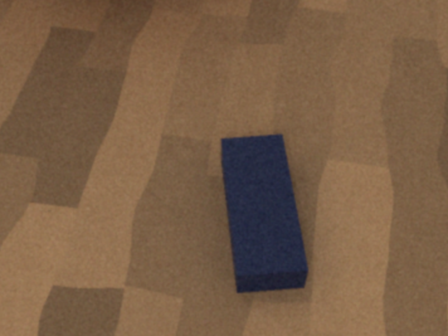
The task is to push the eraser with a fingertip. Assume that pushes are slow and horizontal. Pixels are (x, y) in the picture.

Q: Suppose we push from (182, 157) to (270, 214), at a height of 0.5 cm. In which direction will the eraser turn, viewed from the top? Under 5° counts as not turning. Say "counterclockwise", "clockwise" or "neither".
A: clockwise
